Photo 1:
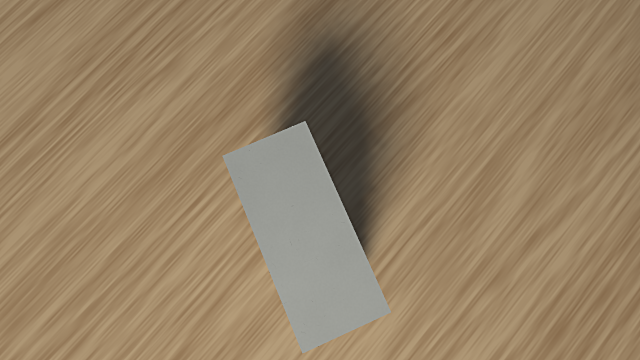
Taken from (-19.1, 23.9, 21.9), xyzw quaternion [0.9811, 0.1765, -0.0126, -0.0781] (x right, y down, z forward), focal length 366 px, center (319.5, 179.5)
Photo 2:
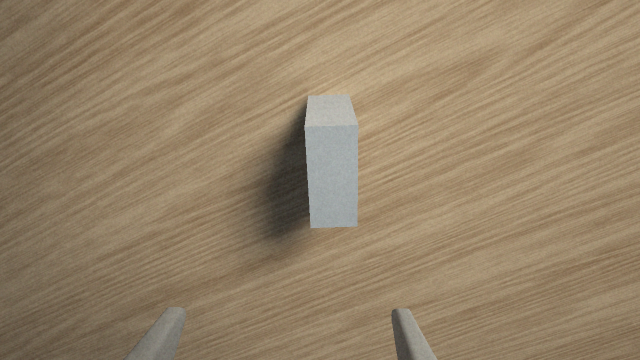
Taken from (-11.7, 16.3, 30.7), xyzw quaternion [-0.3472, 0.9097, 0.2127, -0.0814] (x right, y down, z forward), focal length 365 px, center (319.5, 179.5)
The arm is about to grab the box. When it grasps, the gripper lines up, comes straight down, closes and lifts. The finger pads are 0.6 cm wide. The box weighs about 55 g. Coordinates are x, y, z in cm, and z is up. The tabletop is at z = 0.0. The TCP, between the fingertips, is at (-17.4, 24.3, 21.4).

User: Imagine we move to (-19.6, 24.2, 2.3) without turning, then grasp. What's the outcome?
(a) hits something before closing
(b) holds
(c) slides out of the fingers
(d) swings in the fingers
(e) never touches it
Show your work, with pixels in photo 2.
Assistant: Open fingertips: (284, 148) and (370, 149)
Their height above the table: 2.3 cm
Way in: clear.
The fingers overlap it by 6.1 cm from their tips.
Width at the pads: 3.4 cm
Once gripped, the pads press on it head-on.
Weight: about 55 g
Center of mass: (331, 156), 0.2 cm horizontally from the middle of where it's gripped
The pads can hold that.
Answer: b

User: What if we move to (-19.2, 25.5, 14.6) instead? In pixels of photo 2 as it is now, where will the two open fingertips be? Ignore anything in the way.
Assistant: (244, 244) and (376, 245)

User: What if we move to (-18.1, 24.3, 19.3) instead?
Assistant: (217, 282) and (394, 283)

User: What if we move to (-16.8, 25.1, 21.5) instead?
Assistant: (158, 320) and (364, 321)
